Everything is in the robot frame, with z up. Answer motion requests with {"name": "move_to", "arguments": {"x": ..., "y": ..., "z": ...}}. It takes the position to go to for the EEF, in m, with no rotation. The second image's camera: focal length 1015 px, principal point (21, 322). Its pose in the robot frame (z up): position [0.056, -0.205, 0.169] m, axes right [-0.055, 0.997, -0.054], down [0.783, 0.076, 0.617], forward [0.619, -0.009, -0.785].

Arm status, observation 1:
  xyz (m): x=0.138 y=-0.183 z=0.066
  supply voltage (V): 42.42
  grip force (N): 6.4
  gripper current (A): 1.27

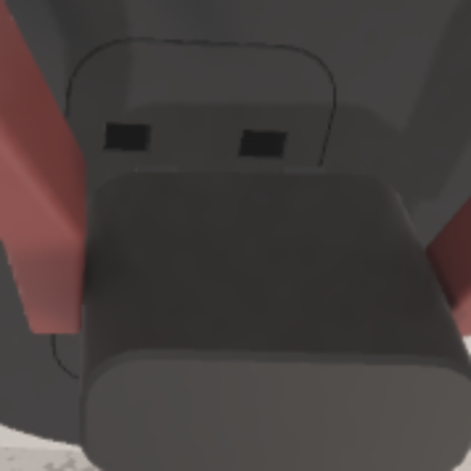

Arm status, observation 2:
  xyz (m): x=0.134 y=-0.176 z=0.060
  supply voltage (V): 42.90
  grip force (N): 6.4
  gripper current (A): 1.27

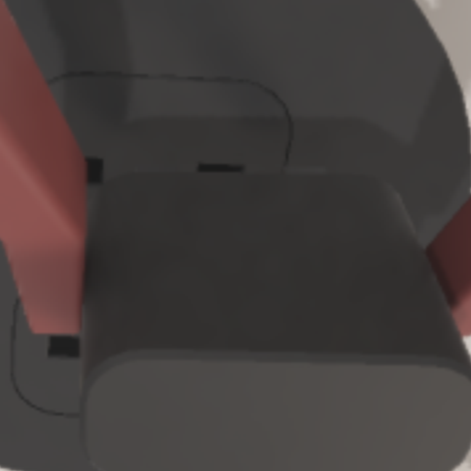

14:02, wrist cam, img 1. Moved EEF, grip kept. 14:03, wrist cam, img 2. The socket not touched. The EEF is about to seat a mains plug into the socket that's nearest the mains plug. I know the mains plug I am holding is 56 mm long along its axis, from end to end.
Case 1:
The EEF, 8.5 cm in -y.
{"name": "move_to", "arguments": {"x": 0.134, "y": -0.261, "z": 0.060}}
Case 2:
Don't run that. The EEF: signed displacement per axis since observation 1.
x=-0.004 y=0.007 z=-0.006
